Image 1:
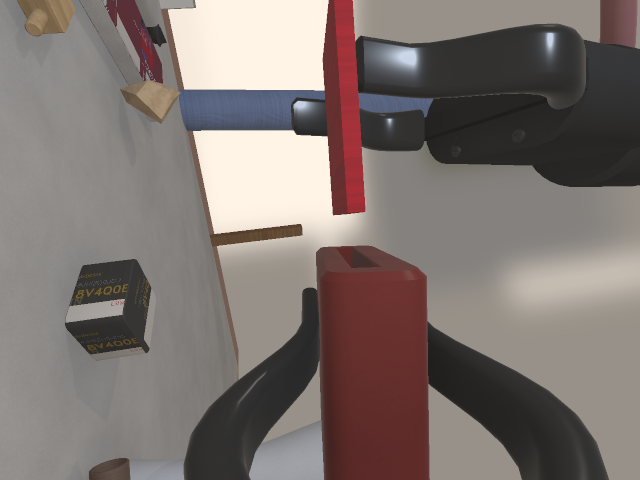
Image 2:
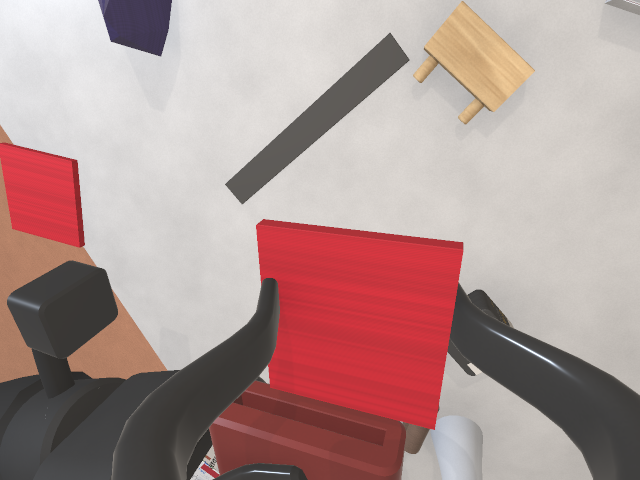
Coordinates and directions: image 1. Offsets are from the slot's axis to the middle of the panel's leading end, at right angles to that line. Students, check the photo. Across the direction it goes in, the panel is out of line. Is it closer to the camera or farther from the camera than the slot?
Farther

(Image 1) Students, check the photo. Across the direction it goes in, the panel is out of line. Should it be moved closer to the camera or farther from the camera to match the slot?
Closer

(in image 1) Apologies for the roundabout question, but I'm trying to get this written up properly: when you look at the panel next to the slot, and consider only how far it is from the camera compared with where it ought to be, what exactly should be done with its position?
Move it closer to the camera

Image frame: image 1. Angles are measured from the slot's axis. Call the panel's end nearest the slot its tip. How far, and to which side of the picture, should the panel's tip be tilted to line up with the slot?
2° to the left

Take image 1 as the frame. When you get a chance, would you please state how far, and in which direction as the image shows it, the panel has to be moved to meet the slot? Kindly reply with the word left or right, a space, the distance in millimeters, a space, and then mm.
right 2 mm

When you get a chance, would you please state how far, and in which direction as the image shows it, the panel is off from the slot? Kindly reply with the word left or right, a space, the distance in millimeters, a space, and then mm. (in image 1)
left 2 mm
